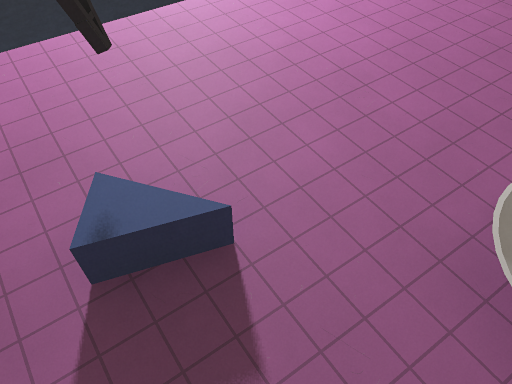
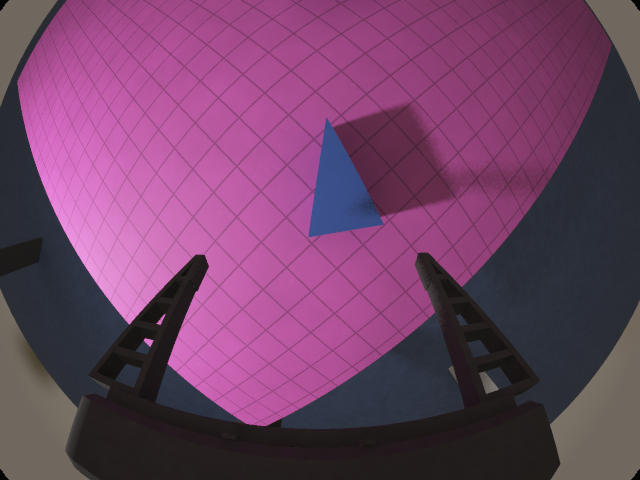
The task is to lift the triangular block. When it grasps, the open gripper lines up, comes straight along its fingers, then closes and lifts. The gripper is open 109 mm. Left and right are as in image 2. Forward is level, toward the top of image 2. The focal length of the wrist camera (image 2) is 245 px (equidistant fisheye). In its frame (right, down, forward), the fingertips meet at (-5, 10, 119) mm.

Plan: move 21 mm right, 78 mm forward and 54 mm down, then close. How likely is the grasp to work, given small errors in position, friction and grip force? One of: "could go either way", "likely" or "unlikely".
likely
